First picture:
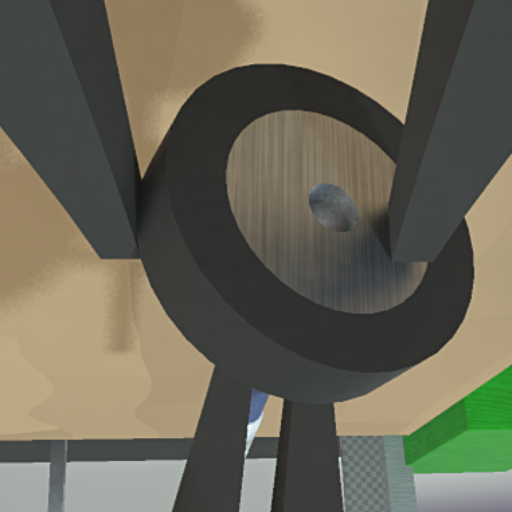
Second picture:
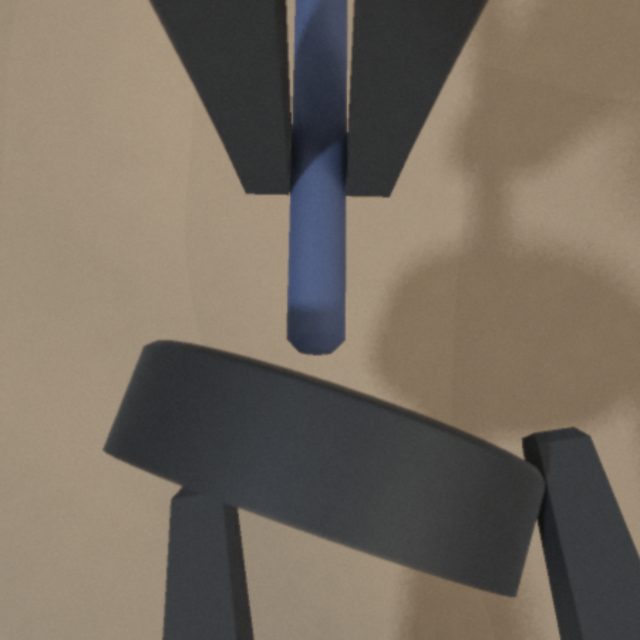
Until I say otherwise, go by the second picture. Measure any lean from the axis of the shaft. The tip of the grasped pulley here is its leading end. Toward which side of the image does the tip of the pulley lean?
Right
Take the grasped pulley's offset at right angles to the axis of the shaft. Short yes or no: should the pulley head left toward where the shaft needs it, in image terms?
Yes
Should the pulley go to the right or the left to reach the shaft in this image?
The left
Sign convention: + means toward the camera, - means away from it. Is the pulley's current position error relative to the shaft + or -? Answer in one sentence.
The error is +.
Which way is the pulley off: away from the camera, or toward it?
toward
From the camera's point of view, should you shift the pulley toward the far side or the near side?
The far side
